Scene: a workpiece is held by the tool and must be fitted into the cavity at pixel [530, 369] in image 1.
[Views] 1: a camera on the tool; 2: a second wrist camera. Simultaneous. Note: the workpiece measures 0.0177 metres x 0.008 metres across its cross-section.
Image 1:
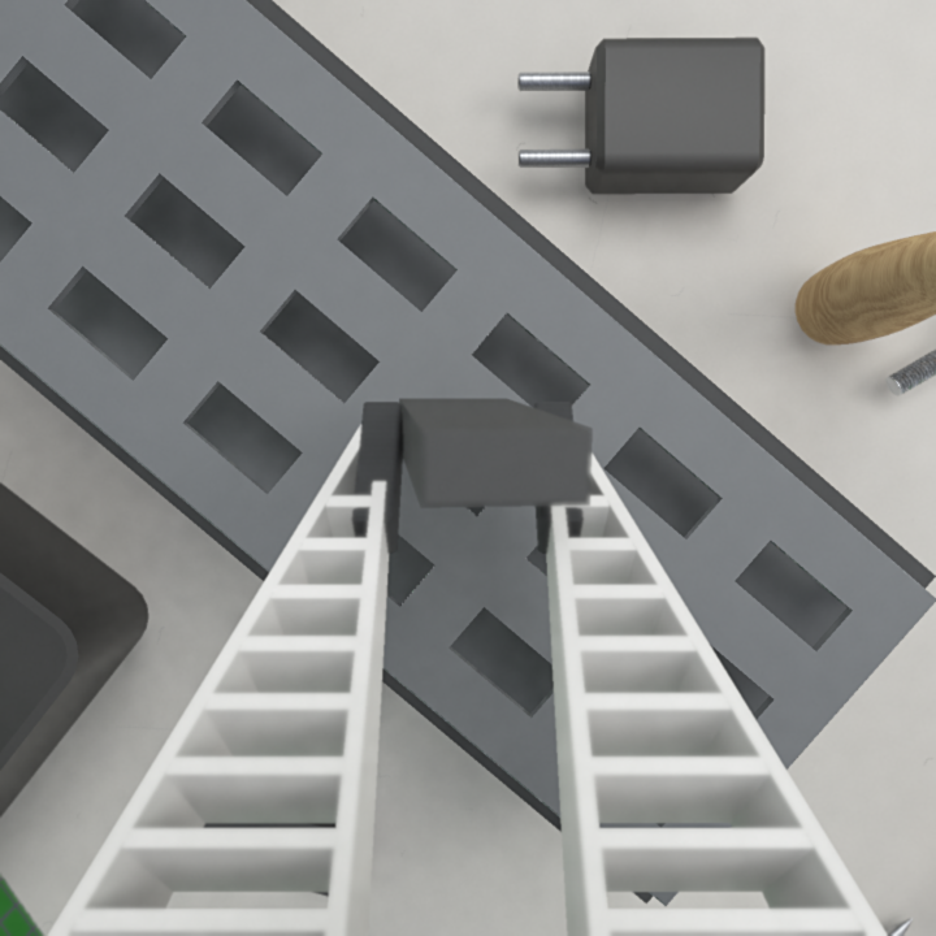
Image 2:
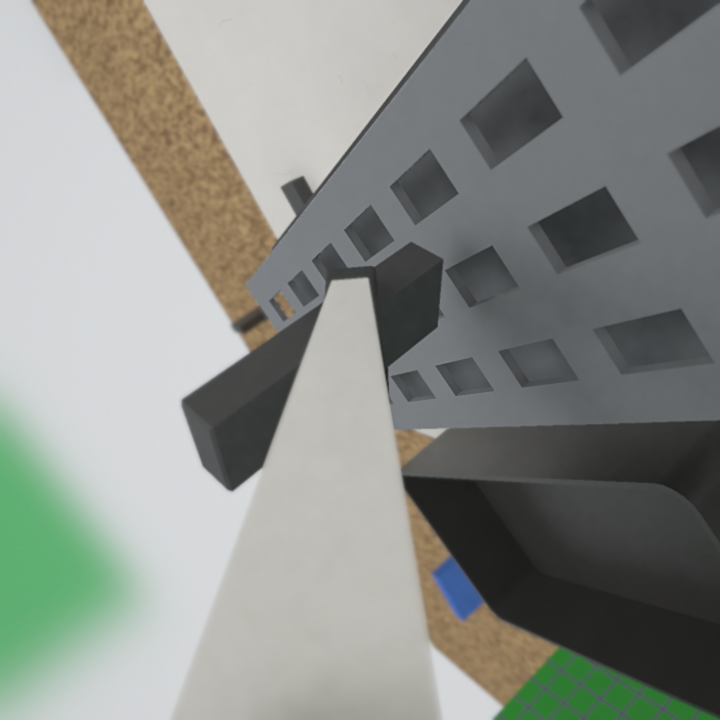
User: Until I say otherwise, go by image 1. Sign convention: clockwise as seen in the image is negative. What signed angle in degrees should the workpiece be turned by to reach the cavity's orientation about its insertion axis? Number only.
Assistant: -41
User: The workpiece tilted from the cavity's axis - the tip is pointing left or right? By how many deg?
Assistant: 7° left
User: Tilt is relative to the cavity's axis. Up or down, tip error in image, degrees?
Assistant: Up 6°
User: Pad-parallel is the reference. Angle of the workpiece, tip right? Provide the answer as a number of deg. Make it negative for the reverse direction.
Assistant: -7
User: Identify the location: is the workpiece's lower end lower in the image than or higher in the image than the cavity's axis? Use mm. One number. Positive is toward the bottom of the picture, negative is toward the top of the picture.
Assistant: 9.3
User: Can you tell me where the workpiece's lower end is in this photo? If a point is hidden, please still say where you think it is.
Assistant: (452, 422)
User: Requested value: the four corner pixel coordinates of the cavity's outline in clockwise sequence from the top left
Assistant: (506, 312), (591, 384), (554, 426), (470, 354)
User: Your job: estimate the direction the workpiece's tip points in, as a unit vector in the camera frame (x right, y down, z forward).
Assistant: [-0.12, -0.14, 0.98]
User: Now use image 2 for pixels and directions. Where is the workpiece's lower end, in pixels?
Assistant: (426, 284)
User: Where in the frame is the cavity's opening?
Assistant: (421, 189)
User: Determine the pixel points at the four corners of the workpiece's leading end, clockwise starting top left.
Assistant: (414, 243), (443, 258), (437, 322), (412, 307)
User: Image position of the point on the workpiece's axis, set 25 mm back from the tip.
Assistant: (337, 350)
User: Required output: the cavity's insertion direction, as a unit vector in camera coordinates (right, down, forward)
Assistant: [0.76, -0.56, 0.33]
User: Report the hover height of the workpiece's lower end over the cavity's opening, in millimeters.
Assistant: 8.4
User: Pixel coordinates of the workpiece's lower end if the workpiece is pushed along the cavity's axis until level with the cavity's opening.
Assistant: (456, 263)
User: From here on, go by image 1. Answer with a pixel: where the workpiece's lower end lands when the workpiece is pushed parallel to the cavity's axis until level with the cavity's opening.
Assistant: (453, 423)
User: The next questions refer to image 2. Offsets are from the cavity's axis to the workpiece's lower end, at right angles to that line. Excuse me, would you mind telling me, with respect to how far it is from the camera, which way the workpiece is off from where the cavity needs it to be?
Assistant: Too far from the camera
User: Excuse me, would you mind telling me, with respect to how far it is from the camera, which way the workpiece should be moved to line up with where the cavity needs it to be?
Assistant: Nearer the camera
